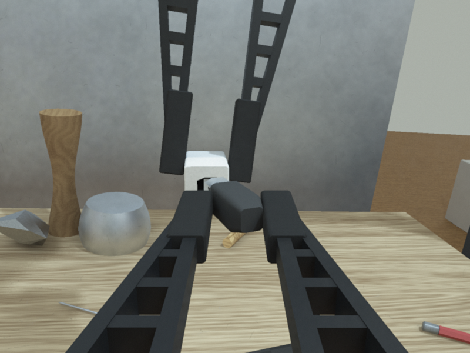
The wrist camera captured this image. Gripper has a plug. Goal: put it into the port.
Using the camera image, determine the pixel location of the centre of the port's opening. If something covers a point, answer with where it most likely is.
x=206, y=187

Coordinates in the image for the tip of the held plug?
x=213, y=188

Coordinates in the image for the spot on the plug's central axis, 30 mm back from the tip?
x=244, y=214

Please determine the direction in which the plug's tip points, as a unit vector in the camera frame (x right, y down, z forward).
[-0.36, -0.23, 0.90]

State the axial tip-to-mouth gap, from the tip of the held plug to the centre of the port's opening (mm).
7 mm

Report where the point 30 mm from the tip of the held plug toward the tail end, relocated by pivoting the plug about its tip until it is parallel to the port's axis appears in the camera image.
x=218, y=219

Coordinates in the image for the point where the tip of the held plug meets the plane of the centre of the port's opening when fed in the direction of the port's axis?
x=213, y=182

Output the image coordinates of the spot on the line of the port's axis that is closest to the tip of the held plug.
x=207, y=193

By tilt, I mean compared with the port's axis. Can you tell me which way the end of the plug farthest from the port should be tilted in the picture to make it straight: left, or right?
Left

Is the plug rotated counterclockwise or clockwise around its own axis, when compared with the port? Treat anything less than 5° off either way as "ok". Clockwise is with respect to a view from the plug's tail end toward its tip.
ok

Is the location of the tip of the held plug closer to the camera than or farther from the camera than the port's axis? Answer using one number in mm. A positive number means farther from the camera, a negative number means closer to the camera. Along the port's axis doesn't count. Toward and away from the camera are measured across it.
-2

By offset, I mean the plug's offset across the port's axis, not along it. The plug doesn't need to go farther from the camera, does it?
Yes, it does.
